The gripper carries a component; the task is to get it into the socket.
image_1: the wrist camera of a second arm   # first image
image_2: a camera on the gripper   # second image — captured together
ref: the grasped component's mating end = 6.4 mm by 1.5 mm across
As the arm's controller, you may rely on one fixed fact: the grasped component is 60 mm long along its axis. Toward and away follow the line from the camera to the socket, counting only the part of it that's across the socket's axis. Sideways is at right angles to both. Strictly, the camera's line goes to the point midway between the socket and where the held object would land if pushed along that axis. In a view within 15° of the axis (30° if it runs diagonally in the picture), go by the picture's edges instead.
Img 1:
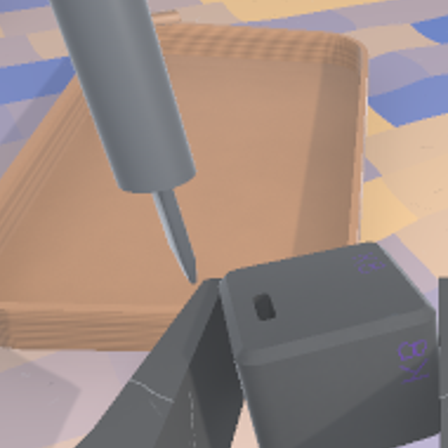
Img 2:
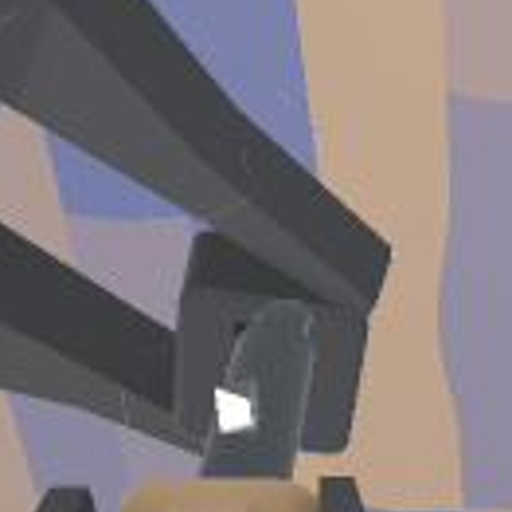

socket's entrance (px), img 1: (264, 306)
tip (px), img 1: (191, 279)
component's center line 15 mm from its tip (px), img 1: (148, 151)
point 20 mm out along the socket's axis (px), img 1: (223, 134)
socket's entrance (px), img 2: (260, 333)
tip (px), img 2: (287, 302)
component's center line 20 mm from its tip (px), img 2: (267, 385)
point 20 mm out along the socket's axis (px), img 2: (251, 421)
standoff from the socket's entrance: 4.1 mm
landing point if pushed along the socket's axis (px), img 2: (288, 286)
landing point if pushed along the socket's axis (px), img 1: (200, 310)

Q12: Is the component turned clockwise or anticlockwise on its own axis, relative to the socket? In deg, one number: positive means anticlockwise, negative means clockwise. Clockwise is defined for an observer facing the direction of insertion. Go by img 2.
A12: 11

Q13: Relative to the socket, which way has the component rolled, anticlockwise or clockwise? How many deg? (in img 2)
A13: 11° anticlockwise

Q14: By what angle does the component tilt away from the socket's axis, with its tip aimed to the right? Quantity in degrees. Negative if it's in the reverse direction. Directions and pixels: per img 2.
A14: 4

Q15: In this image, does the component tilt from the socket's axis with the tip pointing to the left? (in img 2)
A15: no

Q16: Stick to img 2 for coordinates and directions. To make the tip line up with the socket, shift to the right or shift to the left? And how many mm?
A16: 2.9 mm left

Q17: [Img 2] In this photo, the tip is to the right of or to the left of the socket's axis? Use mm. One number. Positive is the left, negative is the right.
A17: -2.9

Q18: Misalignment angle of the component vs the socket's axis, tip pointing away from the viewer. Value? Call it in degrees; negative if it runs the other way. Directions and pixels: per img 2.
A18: 1

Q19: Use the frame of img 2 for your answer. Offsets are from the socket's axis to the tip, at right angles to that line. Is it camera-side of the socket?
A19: Yes.

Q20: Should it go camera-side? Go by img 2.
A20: No.
